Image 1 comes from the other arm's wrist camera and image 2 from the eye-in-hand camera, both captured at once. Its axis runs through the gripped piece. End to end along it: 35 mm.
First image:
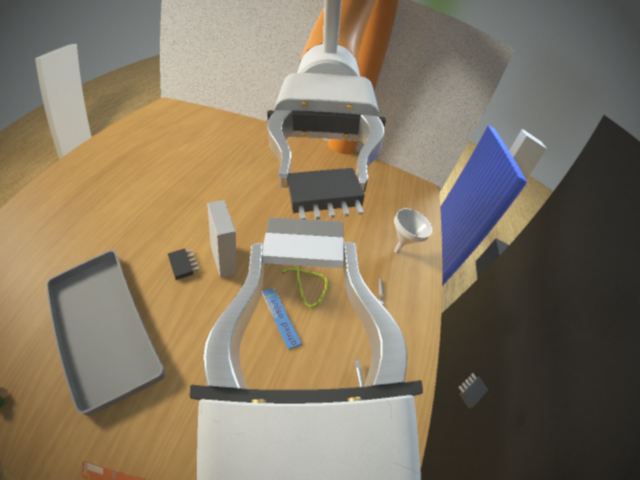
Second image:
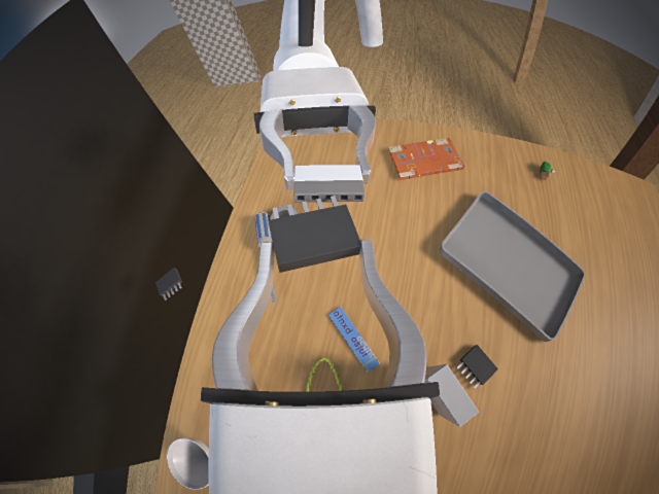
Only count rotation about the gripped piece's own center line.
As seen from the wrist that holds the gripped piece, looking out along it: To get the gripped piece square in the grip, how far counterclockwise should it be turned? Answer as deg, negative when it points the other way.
0
